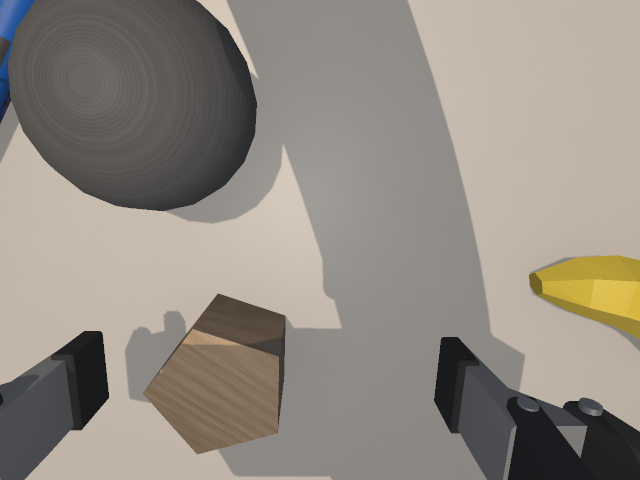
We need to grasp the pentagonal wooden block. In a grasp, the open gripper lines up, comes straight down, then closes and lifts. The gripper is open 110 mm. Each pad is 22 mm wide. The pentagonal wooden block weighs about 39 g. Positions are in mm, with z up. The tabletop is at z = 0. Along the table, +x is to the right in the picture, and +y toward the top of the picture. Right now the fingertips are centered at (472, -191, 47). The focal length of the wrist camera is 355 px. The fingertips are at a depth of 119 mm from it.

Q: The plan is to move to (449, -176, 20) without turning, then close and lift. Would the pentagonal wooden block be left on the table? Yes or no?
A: Yes

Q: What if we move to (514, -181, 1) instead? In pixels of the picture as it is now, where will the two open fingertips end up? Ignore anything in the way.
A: (255, 286) and (494, 291)

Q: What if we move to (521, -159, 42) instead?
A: (256, 265) and (583, 273)
